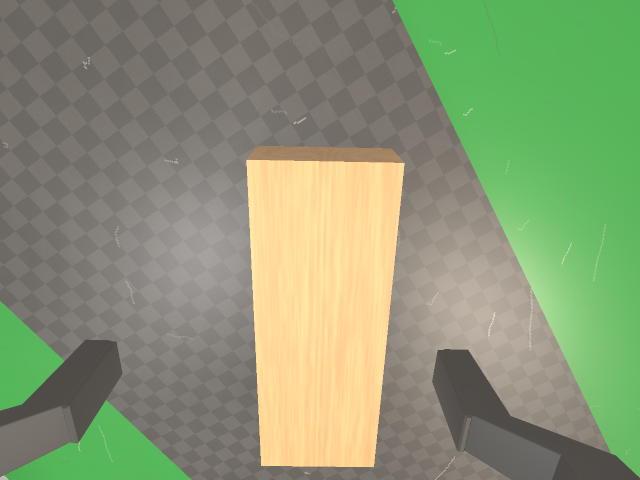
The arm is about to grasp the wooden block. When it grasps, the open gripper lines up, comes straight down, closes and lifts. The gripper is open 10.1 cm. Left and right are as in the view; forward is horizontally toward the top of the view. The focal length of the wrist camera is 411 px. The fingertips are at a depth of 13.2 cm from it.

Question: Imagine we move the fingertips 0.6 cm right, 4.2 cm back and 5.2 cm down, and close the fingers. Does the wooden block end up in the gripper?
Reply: Yes
